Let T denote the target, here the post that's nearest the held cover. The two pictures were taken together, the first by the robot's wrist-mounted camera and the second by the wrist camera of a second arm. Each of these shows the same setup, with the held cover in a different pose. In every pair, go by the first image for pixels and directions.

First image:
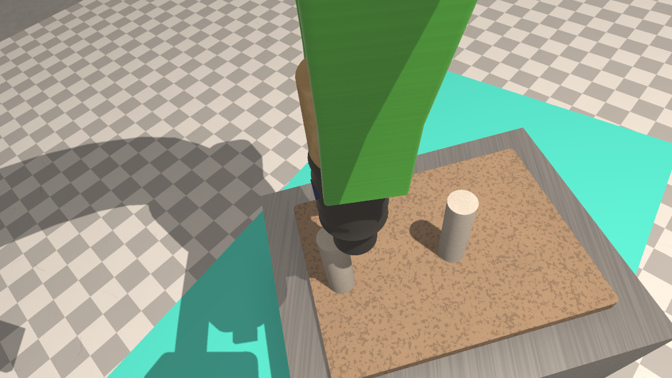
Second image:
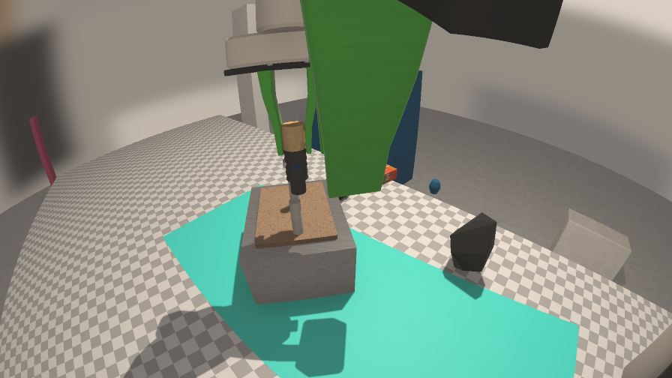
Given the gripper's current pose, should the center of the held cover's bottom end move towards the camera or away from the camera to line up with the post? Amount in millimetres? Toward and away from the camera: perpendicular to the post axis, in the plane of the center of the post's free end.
away, 5.0 mm

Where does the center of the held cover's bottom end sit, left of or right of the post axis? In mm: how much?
right, 9.1 mm

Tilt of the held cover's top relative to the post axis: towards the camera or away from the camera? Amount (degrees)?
0°
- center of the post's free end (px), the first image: [331, 237]
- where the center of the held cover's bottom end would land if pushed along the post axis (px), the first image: [356, 244]
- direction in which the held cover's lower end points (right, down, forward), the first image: [0.07, 0.60, 0.79]

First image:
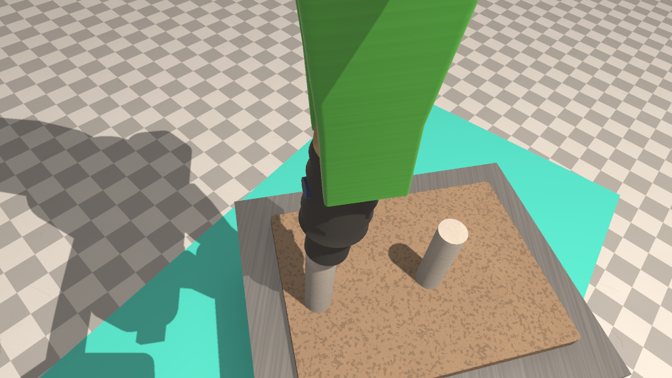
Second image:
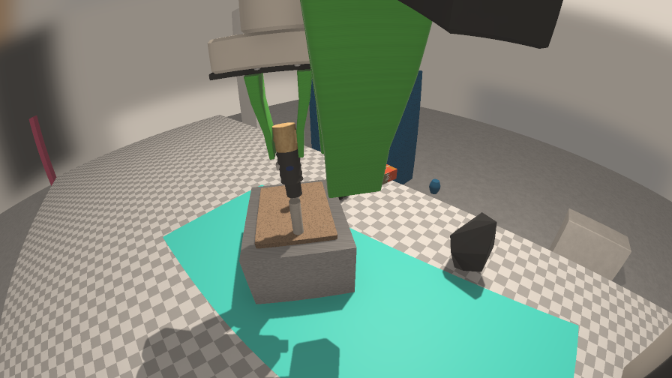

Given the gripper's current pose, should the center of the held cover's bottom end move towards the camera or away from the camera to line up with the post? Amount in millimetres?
away, 0.4 mm

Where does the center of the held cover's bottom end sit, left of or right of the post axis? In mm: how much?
right, 1.6 mm

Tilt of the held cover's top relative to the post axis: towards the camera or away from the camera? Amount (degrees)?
away, 5°
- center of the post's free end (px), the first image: [321, 255]
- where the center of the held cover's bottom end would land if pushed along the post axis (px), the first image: [325, 256]
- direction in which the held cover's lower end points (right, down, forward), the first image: [-0.16, 0.67, 0.73]

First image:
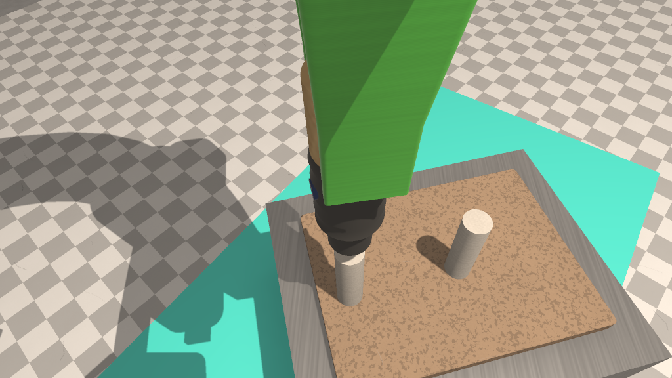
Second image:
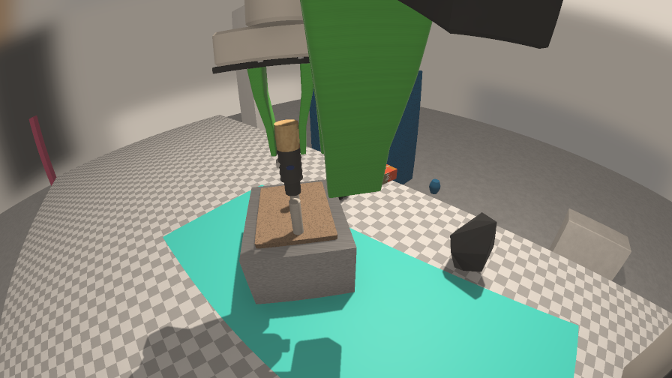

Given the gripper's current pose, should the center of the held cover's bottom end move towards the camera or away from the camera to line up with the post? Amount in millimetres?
towards, 0.2 mm

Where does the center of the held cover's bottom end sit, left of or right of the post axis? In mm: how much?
right, 0.2 mm

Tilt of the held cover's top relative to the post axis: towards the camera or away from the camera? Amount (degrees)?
0°
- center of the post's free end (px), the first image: [349, 251]
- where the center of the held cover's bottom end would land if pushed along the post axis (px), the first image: [349, 250]
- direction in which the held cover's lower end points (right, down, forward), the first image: [0.03, 0.61, 0.79]
